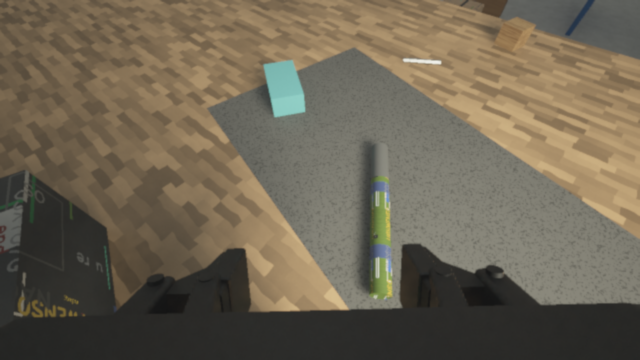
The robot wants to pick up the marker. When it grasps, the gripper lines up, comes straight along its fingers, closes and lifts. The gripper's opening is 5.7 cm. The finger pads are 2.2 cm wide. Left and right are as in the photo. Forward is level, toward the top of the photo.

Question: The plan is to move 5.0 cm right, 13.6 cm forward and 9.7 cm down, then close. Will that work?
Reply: Yes
